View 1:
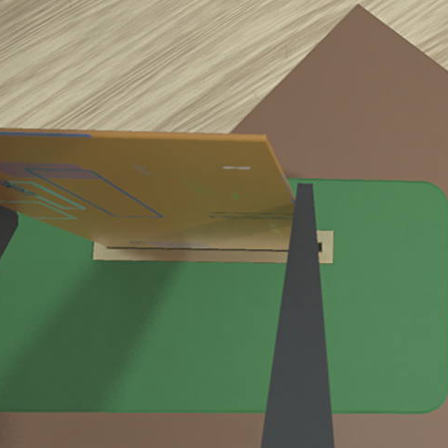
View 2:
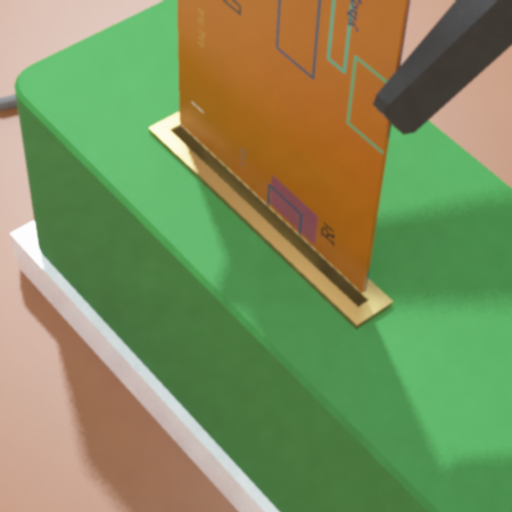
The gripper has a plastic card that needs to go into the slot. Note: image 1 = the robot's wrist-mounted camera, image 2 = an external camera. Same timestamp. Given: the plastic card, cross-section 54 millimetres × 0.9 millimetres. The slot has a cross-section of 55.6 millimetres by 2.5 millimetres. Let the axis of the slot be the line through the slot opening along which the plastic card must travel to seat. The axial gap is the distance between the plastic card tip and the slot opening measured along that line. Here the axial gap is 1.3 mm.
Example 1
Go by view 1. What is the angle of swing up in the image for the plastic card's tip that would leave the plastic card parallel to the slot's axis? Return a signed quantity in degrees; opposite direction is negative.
0.0
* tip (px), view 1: (213, 247)
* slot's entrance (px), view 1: (214, 245)
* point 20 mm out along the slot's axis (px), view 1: (193, 230)
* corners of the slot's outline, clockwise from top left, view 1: (106, 238), (321, 242), (321, 251), (106, 247)
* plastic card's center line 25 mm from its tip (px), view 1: (185, 228)
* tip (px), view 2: (268, 203)
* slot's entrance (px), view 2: (265, 210)
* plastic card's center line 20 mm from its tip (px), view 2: (272, 127)
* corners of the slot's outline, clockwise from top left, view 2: (171, 129), (181, 124), (368, 299), (358, 305)
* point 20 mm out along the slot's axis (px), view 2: (269, 134)
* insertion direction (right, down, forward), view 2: [-0.04, 0.61, 0.79]
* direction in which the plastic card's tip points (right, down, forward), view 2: [-0.04, 0.61, 0.79]
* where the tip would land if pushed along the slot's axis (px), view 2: (268, 208)
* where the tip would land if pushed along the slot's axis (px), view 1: (214, 247)

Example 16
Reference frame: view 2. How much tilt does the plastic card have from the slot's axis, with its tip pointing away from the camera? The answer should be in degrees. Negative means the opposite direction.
0.0
